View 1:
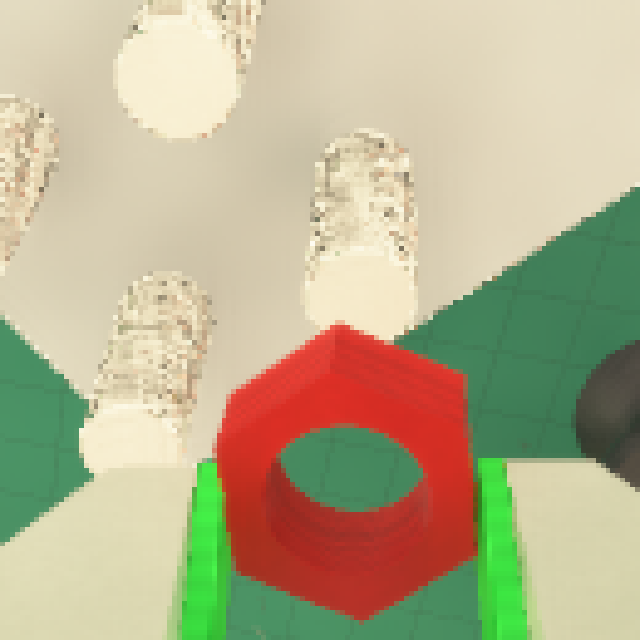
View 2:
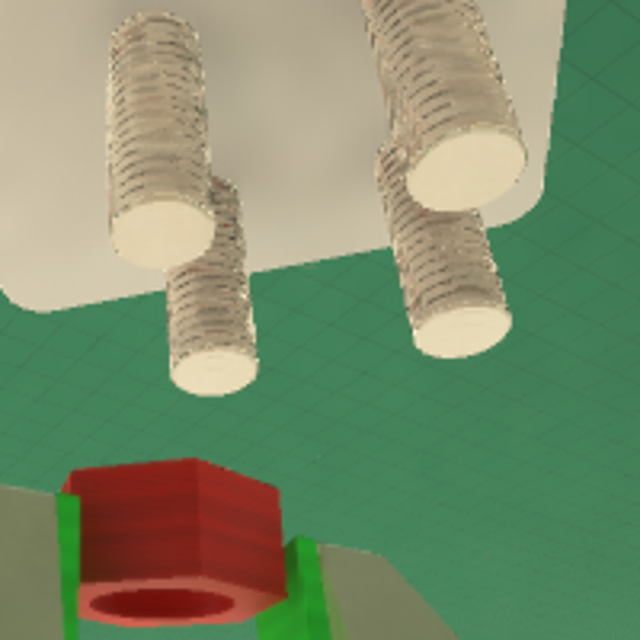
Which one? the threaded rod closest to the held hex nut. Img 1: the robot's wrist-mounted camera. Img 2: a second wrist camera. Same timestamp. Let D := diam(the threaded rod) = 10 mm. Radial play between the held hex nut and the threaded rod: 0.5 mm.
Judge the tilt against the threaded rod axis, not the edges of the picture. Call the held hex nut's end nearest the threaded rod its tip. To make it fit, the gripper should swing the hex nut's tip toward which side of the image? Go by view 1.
Left
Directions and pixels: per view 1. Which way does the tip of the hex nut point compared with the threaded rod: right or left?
Right
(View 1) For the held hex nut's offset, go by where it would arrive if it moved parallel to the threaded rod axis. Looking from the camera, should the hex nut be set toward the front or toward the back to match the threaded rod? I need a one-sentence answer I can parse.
It should be set toward the back.
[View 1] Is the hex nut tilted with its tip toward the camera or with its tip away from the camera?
It's tilted 7° with its tip away from the camera.
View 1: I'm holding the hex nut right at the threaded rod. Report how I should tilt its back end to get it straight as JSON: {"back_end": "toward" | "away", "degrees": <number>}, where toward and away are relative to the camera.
{"back_end": "away", "degrees": 7}
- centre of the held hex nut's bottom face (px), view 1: (354, 442)
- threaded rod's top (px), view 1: (360, 301)
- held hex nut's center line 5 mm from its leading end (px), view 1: (349, 476)
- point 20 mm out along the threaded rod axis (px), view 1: (355, 431)
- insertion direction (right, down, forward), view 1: [0.03, -0.56, 0.83]
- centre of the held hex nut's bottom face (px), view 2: (160, 496)
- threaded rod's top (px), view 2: (162, 236)
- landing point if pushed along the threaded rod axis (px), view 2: (151, 252)
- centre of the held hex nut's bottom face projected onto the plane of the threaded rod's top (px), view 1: (360, 275)
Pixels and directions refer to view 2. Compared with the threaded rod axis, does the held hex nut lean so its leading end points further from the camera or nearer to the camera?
nearer
